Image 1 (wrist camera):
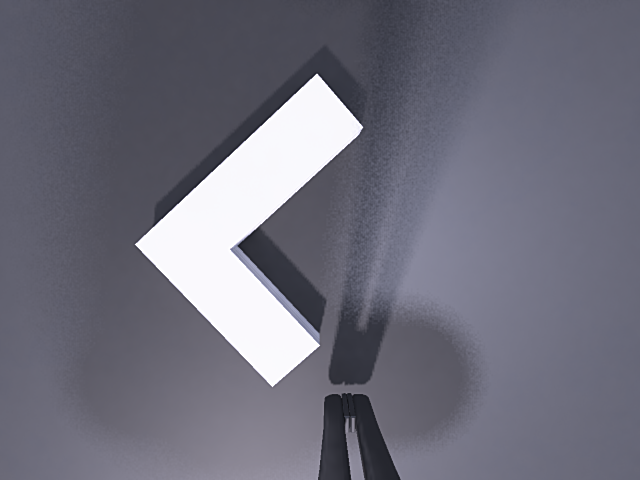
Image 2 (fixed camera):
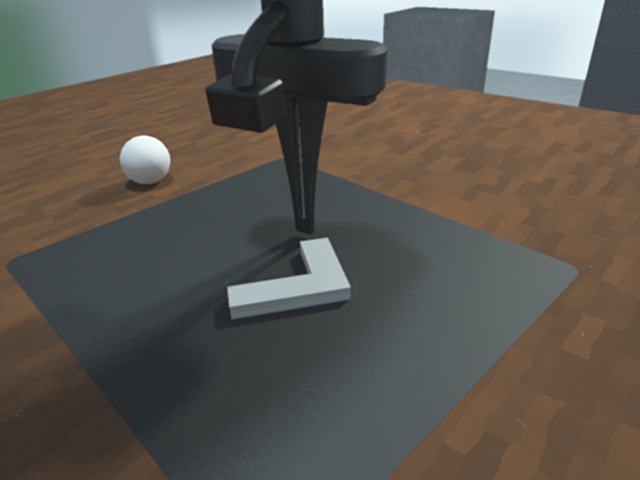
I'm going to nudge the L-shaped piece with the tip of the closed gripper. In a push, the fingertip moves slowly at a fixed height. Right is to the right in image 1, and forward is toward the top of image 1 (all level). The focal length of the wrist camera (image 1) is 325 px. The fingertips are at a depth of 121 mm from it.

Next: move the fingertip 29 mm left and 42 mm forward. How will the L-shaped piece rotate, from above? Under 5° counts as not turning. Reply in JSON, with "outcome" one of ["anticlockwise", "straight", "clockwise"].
{"outcome": "clockwise"}
